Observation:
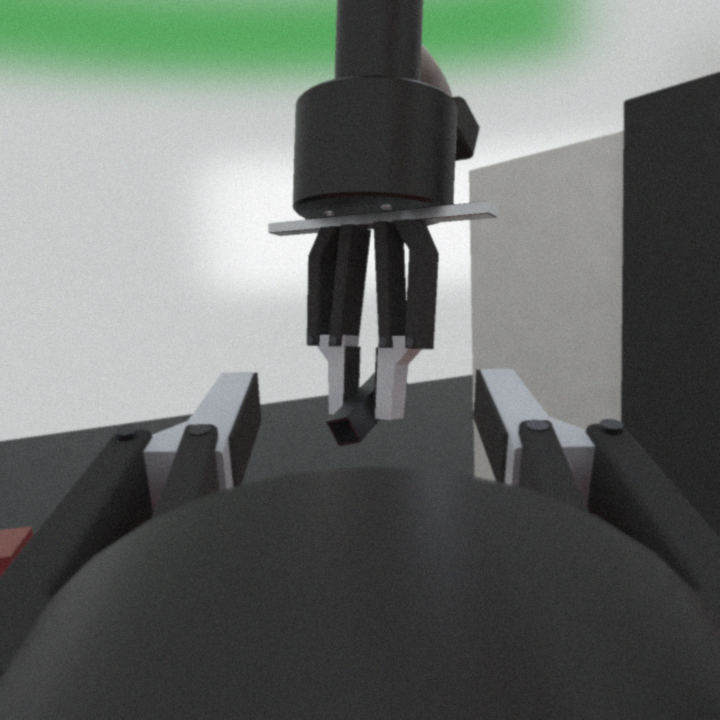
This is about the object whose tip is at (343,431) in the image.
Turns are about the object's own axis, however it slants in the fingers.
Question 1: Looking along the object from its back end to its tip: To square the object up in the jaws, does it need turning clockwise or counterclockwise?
counterclockwise
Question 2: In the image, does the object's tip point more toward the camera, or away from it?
toward
